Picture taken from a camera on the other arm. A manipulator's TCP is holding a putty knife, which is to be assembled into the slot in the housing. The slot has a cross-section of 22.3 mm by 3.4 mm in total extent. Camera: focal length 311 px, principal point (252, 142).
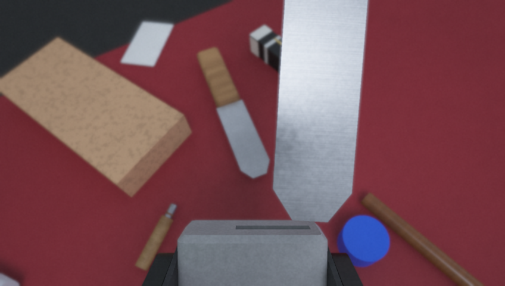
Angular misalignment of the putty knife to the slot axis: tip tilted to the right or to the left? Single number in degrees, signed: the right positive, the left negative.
-3
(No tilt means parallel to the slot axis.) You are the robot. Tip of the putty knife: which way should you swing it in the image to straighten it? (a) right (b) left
a
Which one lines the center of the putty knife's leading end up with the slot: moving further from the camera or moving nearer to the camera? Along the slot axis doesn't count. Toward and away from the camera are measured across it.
Further
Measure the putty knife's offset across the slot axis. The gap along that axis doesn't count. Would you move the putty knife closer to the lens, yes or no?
No
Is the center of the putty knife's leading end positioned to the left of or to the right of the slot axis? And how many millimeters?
10.3 mm right
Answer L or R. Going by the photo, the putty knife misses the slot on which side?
R
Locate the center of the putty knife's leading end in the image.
(309, 220)
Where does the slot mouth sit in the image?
(272, 227)
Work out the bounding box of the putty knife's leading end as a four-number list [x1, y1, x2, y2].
[291, 219, 327, 222]
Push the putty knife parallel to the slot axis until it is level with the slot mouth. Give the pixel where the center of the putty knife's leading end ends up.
(309, 242)
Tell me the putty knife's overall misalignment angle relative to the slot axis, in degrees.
3
